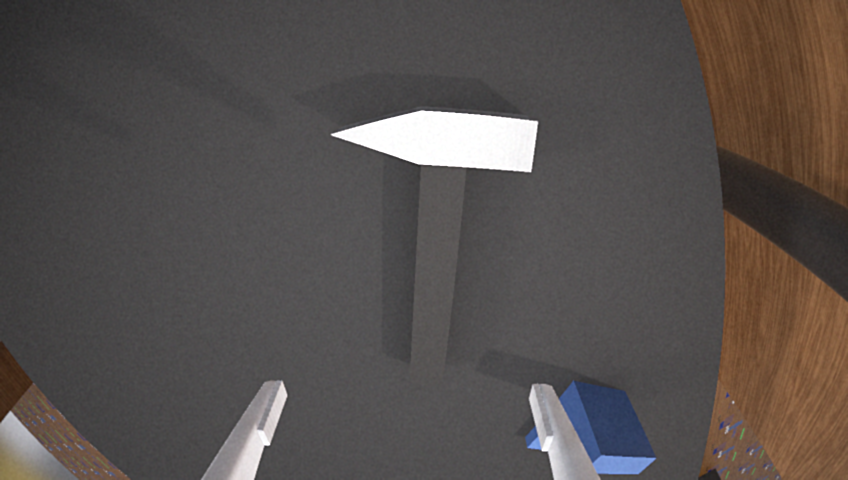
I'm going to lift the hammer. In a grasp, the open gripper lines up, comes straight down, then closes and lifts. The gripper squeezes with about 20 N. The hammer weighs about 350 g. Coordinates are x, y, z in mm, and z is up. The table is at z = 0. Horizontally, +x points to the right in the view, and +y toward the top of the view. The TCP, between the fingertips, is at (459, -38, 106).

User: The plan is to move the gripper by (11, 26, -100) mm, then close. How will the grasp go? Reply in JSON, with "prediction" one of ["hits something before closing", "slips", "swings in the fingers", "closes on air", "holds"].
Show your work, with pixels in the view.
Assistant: Open fingertips: (356, 210) and (515, 210)
Their height above the table: 6 mm
Way in: clear.
The fingers overlap it by 12 mm from their tips.
Width at the pads: 21 mm
Once gripped, the pads press on it about 5° from head-on.
Weight: about 350 g
Center of mass: (450, 151), 32 mm horizontally from the middle of where it's gripped
The pads can hold that.
Answer: {"prediction": "holds"}
